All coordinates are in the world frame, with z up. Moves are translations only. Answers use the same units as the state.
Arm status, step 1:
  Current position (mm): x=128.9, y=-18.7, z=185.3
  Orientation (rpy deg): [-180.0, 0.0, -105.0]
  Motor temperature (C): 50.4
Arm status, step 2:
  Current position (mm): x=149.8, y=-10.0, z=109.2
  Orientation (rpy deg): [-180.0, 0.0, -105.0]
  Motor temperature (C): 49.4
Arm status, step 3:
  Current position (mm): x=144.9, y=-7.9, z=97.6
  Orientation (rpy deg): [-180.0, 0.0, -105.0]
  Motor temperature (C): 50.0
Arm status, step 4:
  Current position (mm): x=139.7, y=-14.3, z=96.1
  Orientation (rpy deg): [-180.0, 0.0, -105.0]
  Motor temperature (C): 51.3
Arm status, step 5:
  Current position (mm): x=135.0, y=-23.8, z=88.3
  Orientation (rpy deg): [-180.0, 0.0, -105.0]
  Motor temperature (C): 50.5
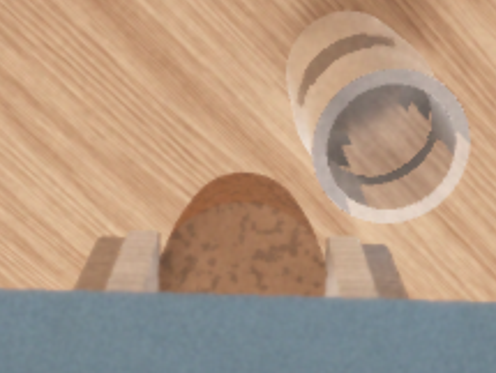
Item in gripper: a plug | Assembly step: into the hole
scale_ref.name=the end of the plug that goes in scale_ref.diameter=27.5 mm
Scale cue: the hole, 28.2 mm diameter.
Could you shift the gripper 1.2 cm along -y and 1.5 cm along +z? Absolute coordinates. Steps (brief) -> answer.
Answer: Now at x=135.0, y=-23.8, z=88.3
Move by x=0.0, y=-12.0, z=15.0
x: 135.0 + 0.0 = 135.0
y: -23.8 - 12.0 = -35.8
z: 88.3 + 15.0 = 103.3
=> x=135.0, y=-35.8, z=103.3
